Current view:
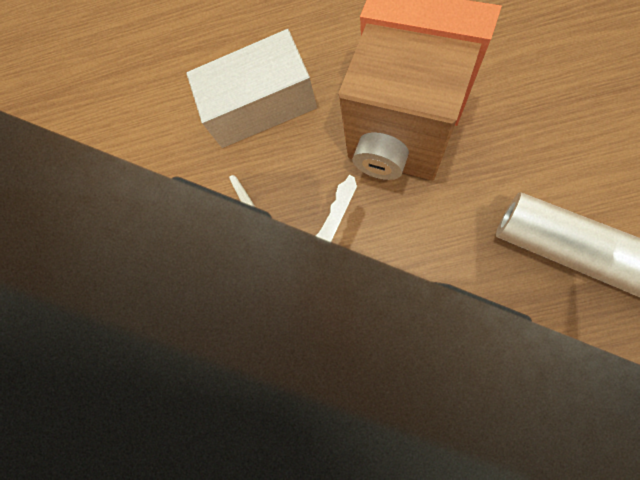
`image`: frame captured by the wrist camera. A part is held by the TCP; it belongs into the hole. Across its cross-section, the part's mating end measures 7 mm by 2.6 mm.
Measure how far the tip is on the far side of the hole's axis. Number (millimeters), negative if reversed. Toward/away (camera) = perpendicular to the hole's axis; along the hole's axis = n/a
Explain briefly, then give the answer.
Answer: Tip at x=351, y=177, hole at x=376, y=167
Gap along the axis ≈ 11.4 mm
Pushed straight in, it lands at x=360, y=152
Its miss has a component of 8.5 px nearer to the camera
Scale that way ≈ 1.07 px/mm
Offset = 8.5 / 1.07 = 7.9 mm
So: -7.9
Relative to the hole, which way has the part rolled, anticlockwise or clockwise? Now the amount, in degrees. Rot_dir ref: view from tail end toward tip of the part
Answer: clockwise, 17 degrees
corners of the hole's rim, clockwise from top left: x=368, y=163, x=385, y=167, x=385, y=170, x=368, y=166
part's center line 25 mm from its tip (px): x=324, y=232
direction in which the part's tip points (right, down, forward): [0.42, -0.89, 0.17]
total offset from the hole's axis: 11.7 mm
